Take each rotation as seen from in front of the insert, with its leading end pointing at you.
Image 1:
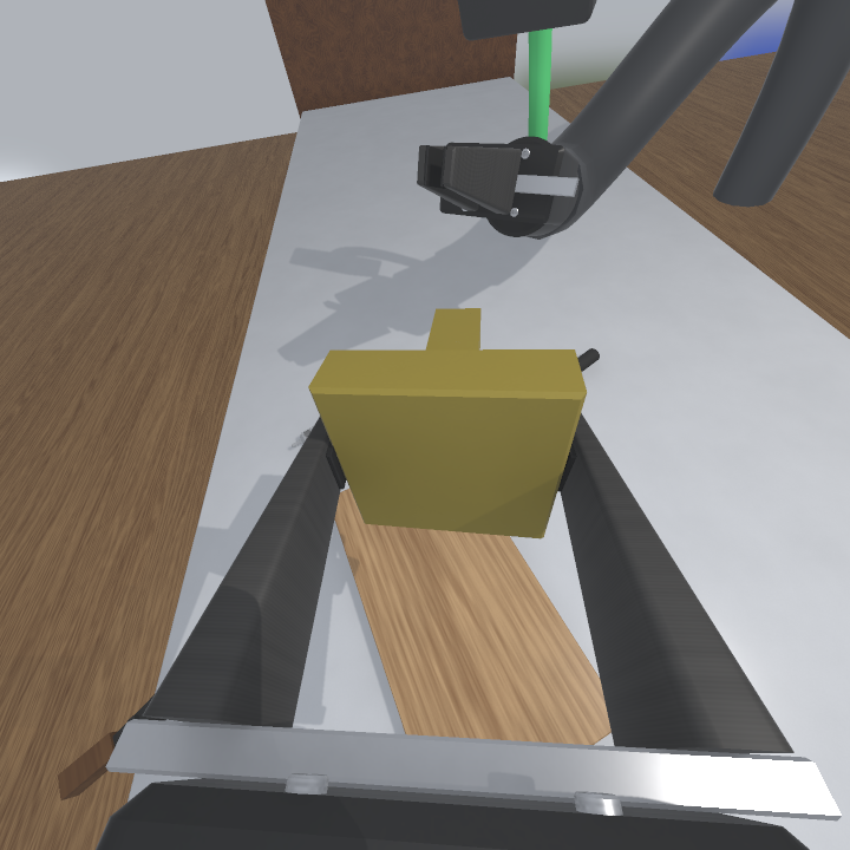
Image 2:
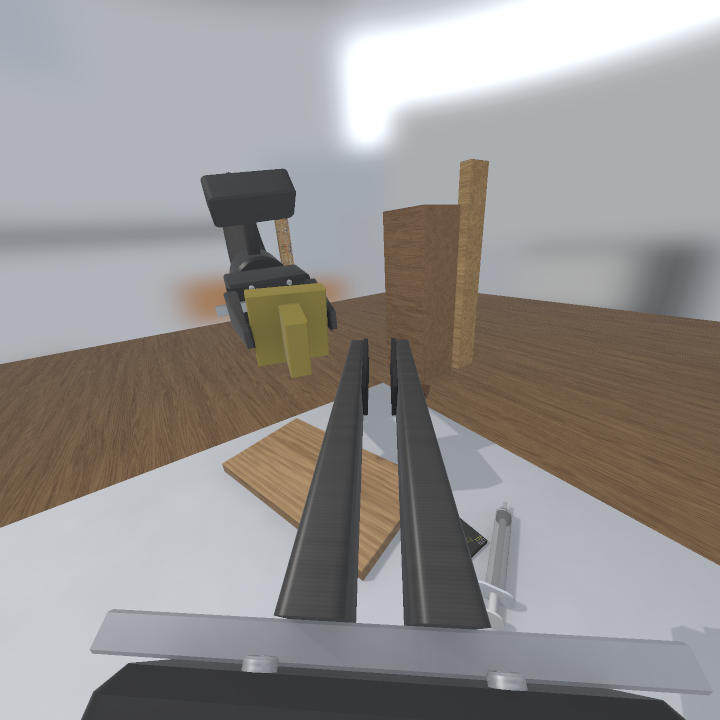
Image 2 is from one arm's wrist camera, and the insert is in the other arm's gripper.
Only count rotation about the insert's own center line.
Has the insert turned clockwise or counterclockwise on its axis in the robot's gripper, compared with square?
Clockwise
